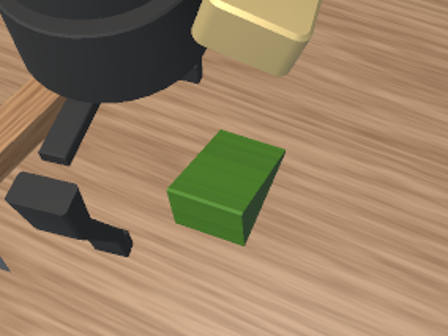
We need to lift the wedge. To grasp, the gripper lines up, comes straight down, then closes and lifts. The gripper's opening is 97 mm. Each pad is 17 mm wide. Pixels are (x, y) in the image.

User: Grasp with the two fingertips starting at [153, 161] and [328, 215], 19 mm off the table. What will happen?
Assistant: It's held firmly, and lifts cleanly.
